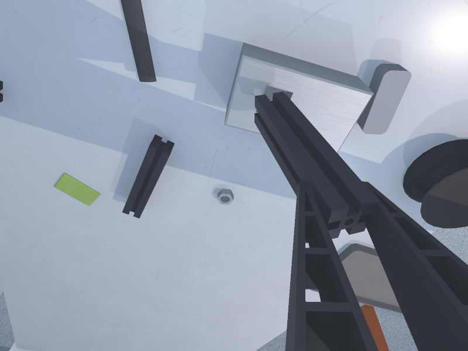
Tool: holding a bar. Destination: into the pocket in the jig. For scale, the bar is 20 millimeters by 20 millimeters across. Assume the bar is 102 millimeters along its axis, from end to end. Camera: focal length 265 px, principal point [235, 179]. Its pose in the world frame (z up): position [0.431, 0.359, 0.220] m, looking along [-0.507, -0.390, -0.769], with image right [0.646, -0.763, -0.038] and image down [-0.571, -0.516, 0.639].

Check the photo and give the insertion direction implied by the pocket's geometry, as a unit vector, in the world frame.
[0.00, 0.00, -1.00]
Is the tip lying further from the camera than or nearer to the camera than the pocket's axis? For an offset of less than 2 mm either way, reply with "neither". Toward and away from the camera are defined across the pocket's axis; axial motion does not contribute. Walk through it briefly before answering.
Tip at [268, 107], pocket at [274, 102]
Gap along the axis ≈ 12.2 mm
Pushed straight in, it lands at [267, 100]
Its miss has a component of 3.5 px nearer to the camera
Scale that way ≈ 1.31 px/mm
Offset = 3.5 / 1.31 = 2.7 mm
Answer: nearer
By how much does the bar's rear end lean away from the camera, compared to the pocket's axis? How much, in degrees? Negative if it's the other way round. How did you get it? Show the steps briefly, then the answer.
Tip at [268, 107]
50 mm back along its center line: [298, 149]
If it were straight, that would be at [273, 147]
The difference has a component of 8.1 px further from the camera
At about 1.52 px/mm, that's 8.1 / 1.52 = 5.3 mm
Its rear end leans asin(5.3 / 50) = 6° that way, so its tip points nearer to the camera
Answer: 6
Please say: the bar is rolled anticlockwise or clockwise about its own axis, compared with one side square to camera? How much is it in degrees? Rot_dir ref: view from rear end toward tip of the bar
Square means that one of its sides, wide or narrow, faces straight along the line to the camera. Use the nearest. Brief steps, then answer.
Across its tip, its midline runs from [254, 109] to [282, 105]
Square to the camera, that would run from [256, 116] to [280, 98]
So it's rolled about 33° clockwise
Answer: clockwise, 33°
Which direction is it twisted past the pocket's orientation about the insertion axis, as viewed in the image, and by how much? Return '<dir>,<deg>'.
counterclockwise,18
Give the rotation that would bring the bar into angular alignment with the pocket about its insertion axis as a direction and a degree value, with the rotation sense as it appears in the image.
clockwise 18 deg
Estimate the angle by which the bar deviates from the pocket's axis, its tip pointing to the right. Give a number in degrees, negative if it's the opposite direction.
-15
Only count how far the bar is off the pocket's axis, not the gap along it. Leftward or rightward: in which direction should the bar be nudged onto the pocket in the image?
Rightward
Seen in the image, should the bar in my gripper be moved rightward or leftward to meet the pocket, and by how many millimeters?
Rightward, 4.3 mm
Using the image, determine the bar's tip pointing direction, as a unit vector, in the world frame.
[-0.14, 0.24, -0.96]
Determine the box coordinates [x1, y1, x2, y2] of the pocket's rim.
[255, 84, 293, 118]
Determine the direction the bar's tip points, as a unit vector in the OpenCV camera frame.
[-0.24, -0.66, 0.72]
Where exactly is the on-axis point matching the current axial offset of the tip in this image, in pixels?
[275, 109]
